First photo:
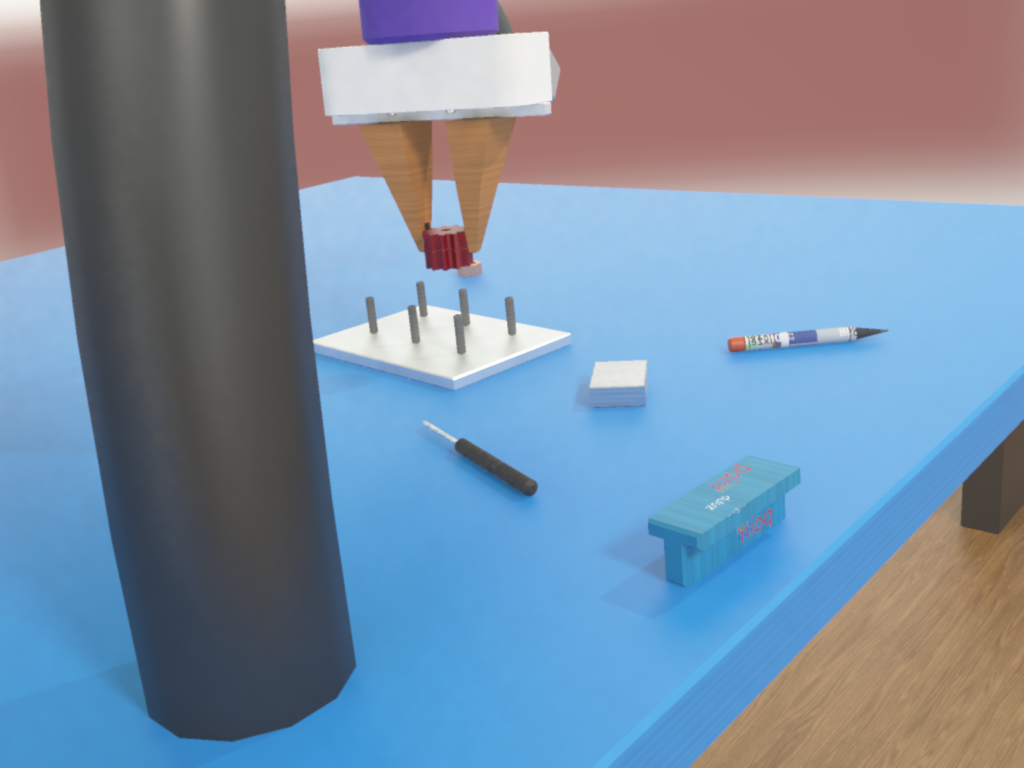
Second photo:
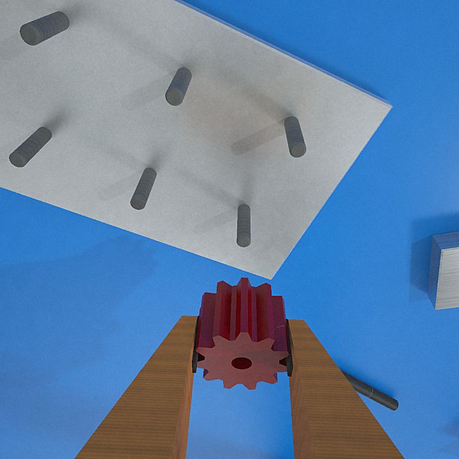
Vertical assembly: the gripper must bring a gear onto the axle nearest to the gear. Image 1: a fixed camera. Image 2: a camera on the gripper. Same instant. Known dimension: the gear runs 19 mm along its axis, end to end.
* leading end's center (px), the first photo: [449, 265]
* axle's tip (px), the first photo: [457, 314]
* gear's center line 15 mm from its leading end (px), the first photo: [446, 237]
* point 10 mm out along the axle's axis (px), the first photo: [455, 297]
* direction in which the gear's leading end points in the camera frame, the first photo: [0.09, 0.94, 0.33]
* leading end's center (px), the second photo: [242, 308]
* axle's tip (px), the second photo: [243, 242]
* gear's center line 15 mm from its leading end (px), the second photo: [241, 349]
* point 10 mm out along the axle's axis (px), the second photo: [243, 261]
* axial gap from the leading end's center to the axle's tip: 29 mm
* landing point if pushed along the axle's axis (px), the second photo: [243, 247]
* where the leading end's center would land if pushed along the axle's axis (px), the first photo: [455, 316]
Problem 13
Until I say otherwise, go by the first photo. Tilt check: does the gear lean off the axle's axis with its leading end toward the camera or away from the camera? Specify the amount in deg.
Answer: 0 degrees
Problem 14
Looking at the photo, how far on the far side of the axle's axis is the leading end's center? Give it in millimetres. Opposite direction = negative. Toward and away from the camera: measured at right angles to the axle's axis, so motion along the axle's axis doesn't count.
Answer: -2
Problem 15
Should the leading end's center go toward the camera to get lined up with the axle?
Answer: no
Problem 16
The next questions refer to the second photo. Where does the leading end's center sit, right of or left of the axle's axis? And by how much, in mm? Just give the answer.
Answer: 0 mm
